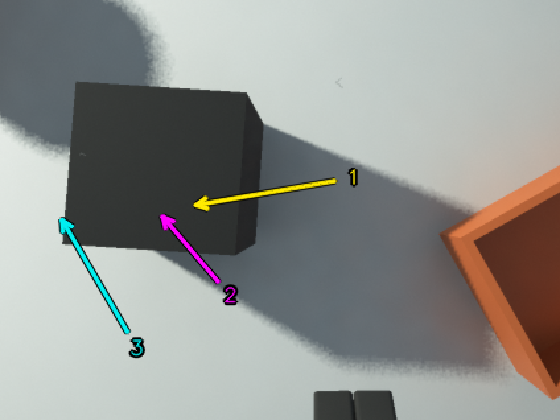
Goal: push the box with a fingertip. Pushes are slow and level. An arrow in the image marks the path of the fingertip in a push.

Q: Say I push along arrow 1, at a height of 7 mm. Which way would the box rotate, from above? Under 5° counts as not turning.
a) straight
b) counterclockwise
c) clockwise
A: c

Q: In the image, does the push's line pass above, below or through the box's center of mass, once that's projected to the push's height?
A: Below it

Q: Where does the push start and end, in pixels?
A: From [334, 180] to [196, 205]
